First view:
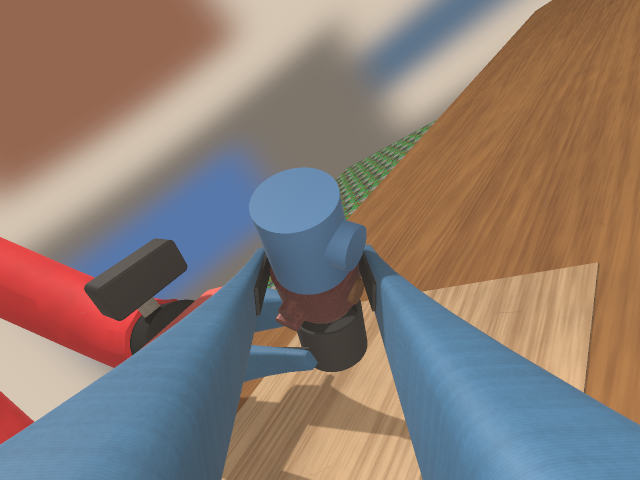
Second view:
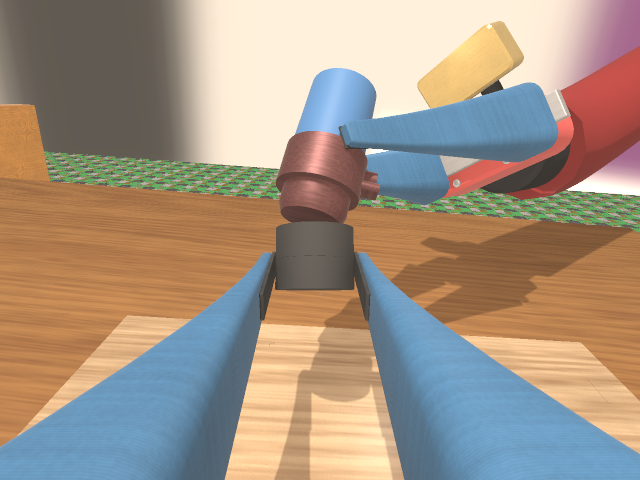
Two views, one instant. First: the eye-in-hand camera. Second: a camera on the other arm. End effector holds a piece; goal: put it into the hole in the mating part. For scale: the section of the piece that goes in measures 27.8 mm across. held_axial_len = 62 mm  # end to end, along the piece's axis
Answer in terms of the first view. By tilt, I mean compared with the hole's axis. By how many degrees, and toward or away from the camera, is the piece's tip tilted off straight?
16.4 degrees, away from the camera.
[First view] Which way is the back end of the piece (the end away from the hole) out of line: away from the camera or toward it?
Toward it
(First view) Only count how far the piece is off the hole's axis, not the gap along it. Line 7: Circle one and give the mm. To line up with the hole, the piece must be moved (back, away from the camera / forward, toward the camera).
Forward, toward the camera, 2.4 mm
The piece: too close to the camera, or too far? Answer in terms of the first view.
Too far
